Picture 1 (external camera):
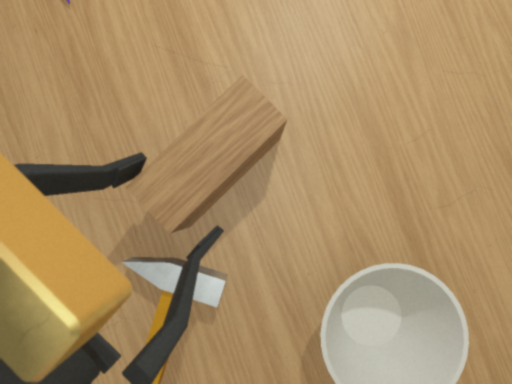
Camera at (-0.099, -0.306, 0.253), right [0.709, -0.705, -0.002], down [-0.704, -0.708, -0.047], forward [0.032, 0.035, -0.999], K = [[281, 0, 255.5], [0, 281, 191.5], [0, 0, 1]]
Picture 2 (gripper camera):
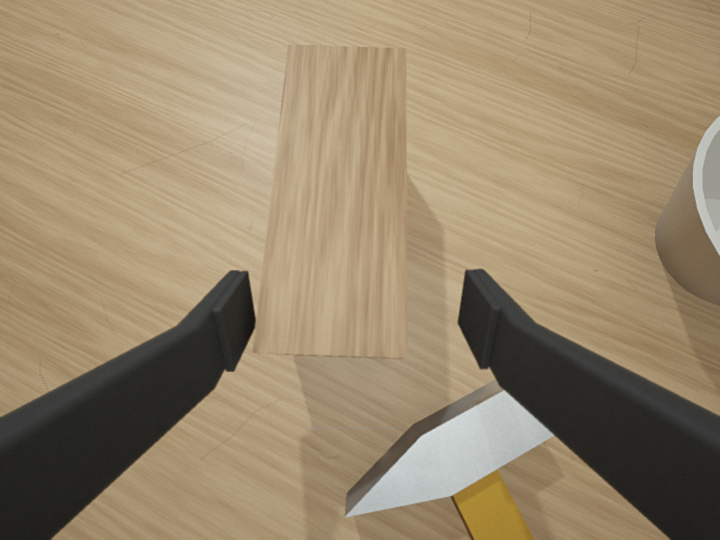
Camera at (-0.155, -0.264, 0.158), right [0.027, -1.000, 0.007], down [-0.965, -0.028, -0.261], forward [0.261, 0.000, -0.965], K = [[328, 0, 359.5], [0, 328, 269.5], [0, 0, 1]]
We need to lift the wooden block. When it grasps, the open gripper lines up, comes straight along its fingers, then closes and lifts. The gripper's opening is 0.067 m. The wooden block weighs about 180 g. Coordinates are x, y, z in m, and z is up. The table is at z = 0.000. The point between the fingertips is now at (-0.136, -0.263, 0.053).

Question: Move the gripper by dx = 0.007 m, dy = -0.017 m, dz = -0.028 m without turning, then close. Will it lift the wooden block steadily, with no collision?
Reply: No.

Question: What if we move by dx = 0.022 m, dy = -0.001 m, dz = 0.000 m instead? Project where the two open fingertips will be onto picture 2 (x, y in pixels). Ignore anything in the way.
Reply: (262, 234) and (459, 233)

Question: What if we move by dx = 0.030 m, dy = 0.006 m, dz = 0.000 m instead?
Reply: (245, 212) and (438, 211)
